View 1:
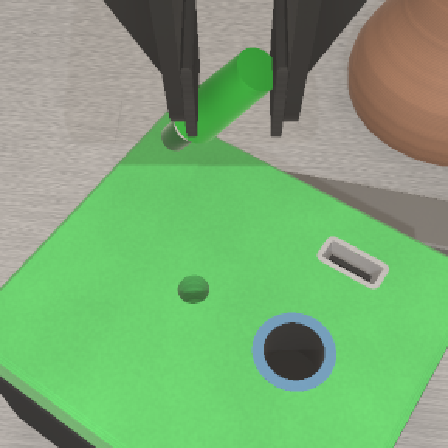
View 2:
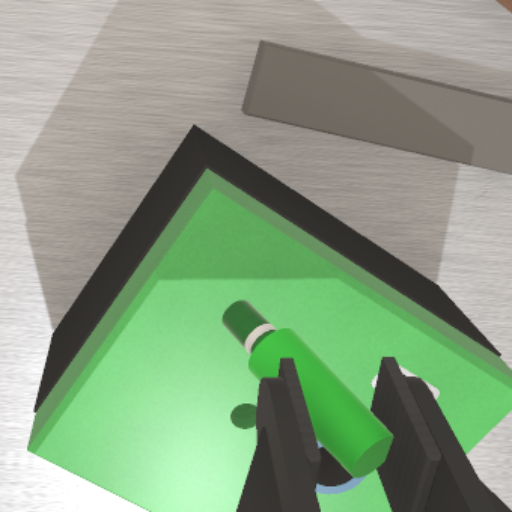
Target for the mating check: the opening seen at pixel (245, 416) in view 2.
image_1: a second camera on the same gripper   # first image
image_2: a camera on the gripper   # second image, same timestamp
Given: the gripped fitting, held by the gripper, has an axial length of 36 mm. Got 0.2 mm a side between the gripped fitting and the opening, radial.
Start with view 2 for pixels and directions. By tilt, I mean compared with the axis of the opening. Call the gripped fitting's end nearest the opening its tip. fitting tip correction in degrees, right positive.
24.5

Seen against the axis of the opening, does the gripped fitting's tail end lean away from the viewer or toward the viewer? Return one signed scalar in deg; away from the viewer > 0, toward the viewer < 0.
23.2

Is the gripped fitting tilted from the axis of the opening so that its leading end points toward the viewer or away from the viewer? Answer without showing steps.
Toward

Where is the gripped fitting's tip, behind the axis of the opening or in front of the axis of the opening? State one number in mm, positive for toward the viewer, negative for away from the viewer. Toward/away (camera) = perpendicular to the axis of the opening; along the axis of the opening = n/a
31

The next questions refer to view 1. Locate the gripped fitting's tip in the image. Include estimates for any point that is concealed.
(173, 138)

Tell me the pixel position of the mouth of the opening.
(193, 289)

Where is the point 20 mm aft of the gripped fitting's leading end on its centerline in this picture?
(216, 103)

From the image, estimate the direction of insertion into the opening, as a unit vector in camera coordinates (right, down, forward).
[0.03, 0.56, 0.82]

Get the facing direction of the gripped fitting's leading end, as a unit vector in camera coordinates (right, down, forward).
[-0.46, 0.27, 0.85]

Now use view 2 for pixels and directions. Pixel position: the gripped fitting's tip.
(235, 313)

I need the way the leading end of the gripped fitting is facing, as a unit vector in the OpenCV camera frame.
[-0.50, -0.56, 0.66]

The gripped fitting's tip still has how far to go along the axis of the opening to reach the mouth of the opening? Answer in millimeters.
12 mm

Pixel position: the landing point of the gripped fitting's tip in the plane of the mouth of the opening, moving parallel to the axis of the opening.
(228, 286)

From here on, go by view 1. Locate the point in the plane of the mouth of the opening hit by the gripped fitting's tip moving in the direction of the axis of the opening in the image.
(176, 170)

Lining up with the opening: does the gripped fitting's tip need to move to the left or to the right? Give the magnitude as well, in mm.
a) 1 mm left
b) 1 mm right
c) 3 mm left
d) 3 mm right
b

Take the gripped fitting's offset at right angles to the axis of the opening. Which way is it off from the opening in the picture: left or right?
Left
